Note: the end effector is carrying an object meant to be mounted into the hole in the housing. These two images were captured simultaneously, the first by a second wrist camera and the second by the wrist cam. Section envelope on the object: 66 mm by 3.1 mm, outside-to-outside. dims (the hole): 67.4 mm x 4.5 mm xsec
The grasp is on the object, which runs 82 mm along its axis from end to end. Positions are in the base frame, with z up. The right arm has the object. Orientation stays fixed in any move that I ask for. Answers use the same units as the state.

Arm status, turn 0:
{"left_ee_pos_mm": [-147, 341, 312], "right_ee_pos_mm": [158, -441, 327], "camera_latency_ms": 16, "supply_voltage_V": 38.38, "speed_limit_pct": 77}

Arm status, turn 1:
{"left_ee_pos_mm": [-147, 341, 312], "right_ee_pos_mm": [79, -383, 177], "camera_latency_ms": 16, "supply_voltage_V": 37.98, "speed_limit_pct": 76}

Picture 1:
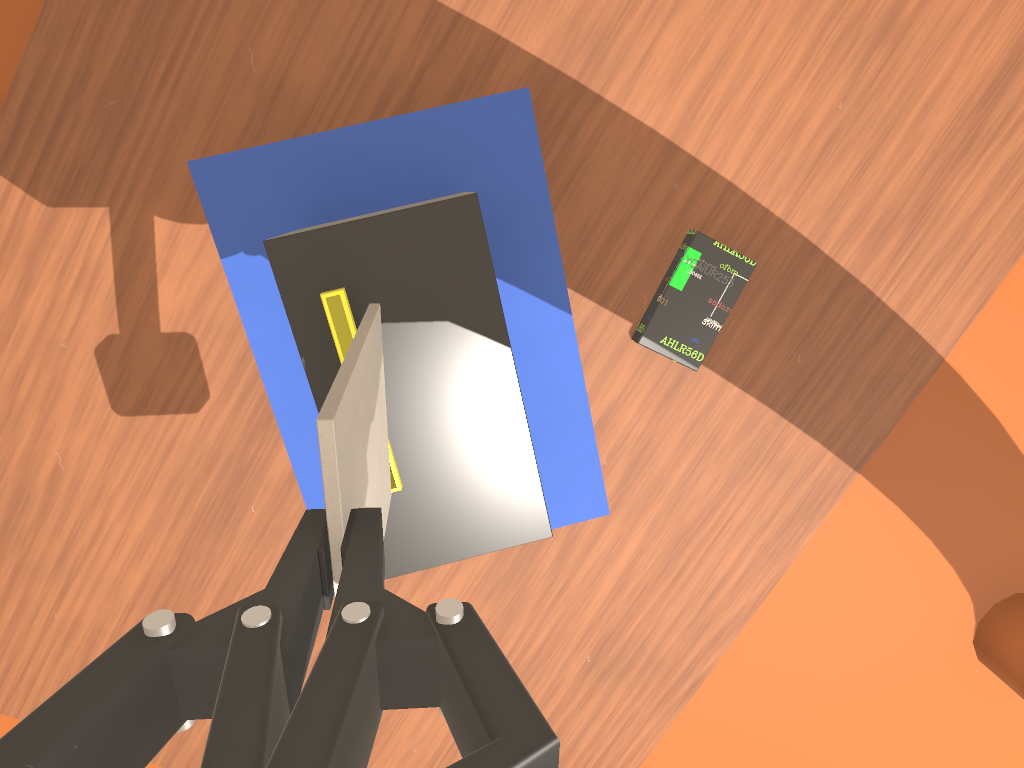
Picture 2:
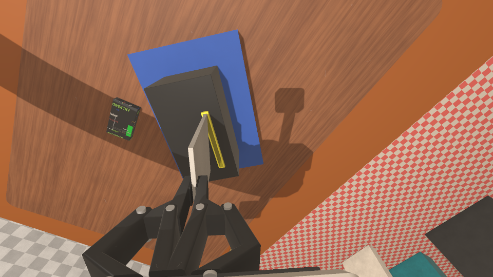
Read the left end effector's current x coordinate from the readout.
-147 mm
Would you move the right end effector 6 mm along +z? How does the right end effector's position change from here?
[0, 0, 6]
